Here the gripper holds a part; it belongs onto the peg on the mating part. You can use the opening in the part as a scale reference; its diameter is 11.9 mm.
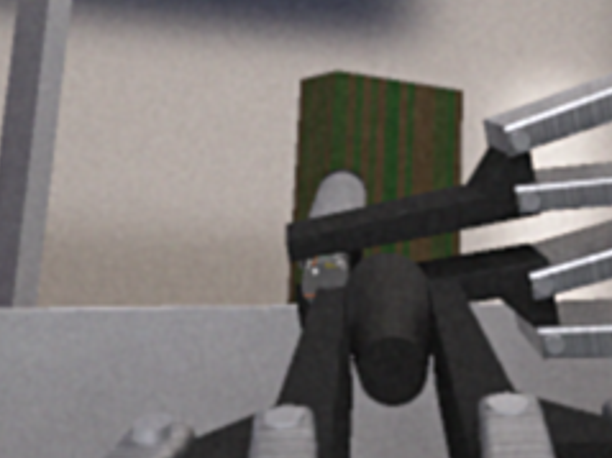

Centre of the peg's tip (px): (324, 285)
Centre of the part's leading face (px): (387, 296)
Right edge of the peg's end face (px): (347, 287)
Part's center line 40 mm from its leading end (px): (392, 367)
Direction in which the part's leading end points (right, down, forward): [0.04, -0.02, 1.00]
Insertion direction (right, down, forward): [0.04, -0.02, 1.00]
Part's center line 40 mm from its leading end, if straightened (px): (392, 367)
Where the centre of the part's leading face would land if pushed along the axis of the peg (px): (385, 276)
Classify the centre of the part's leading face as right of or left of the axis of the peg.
Right
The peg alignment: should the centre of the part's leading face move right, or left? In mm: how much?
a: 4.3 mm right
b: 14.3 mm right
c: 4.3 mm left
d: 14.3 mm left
d
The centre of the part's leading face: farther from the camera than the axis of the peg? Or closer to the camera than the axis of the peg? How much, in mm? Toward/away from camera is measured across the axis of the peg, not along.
Closer, 3.1 mm
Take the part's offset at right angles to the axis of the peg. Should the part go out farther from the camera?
Yes
